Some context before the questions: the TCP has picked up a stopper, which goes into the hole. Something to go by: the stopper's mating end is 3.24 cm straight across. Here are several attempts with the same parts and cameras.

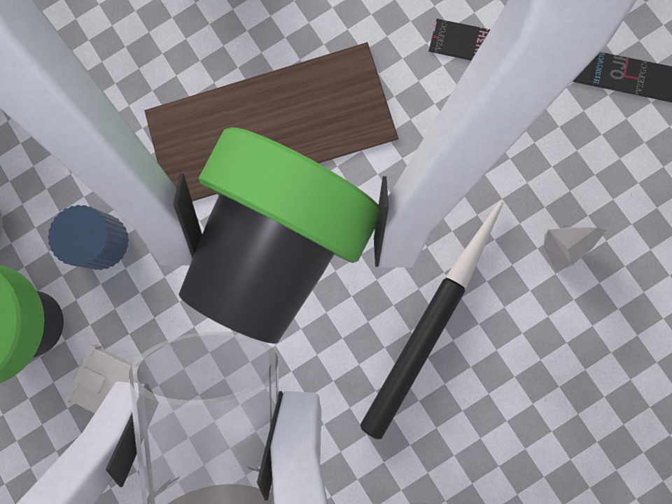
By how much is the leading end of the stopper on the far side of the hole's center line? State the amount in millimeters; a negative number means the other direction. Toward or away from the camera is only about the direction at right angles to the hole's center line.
2
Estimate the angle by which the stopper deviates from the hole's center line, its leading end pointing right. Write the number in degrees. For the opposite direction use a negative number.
-30

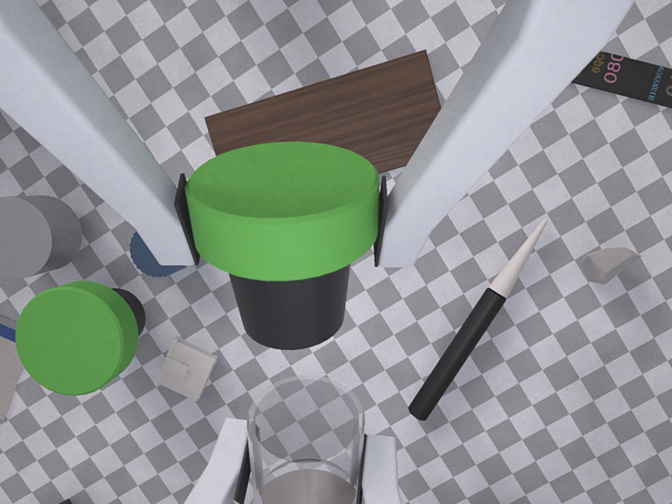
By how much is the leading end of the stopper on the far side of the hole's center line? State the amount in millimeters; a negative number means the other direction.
1
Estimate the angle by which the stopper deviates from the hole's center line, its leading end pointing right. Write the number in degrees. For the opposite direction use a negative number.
2

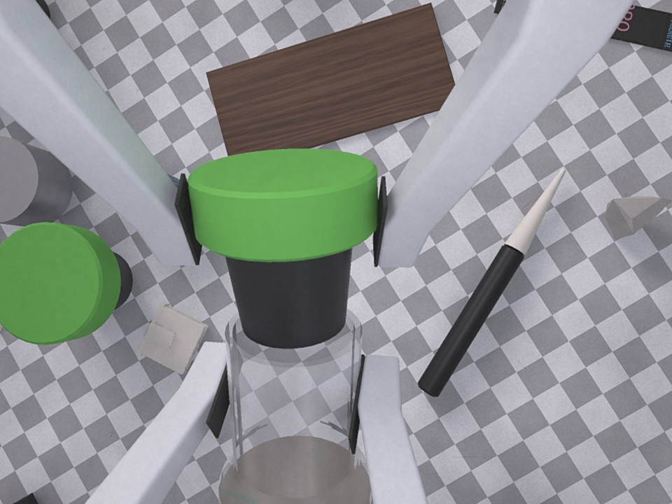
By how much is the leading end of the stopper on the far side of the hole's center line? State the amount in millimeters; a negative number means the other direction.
0
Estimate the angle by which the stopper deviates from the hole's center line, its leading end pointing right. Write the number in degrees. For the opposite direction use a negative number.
3

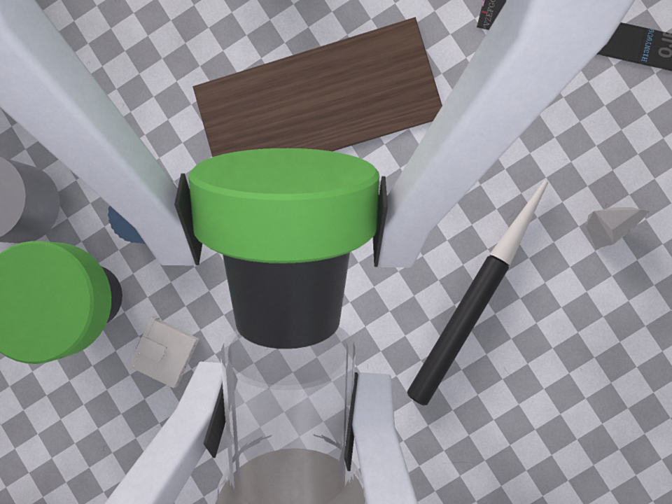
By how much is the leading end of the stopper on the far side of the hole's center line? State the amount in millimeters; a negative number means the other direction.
0
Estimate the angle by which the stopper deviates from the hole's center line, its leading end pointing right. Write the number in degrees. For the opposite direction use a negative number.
0

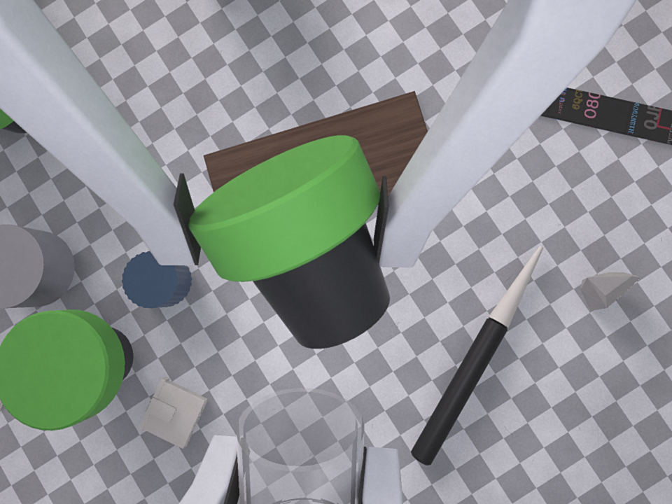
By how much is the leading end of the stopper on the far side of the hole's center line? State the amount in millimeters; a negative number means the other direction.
1
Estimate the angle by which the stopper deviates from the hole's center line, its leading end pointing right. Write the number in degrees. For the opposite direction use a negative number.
25

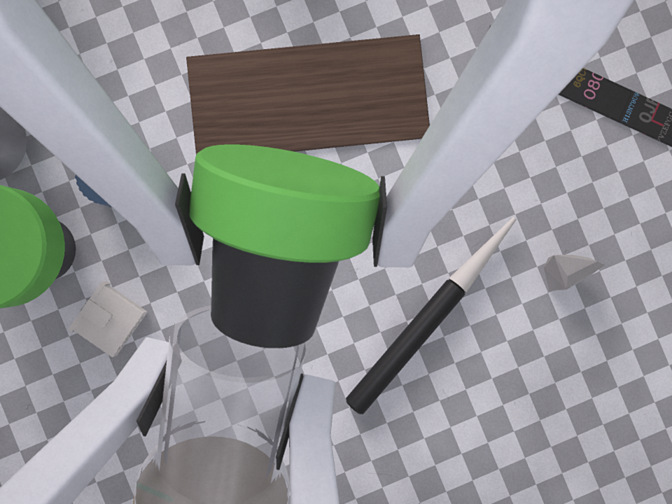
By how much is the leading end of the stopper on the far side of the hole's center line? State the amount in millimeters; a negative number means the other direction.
-1

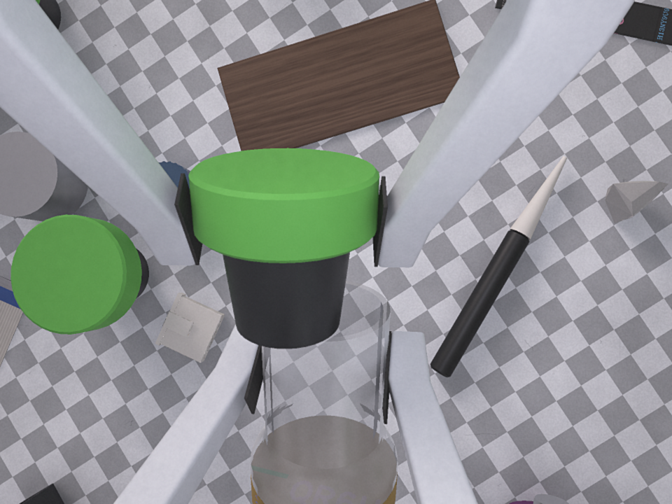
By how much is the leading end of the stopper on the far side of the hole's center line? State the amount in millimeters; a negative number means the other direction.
-8
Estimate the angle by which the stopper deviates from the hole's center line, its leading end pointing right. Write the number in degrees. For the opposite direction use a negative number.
0

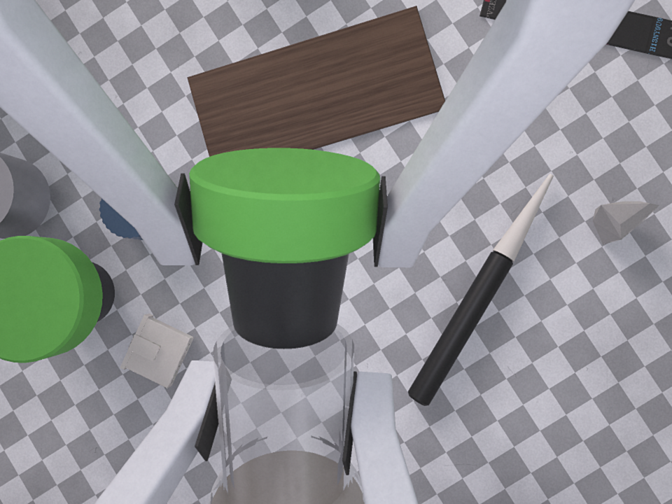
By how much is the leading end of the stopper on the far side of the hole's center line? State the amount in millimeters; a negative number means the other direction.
6
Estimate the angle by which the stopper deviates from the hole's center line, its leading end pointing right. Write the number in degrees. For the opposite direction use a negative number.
-1
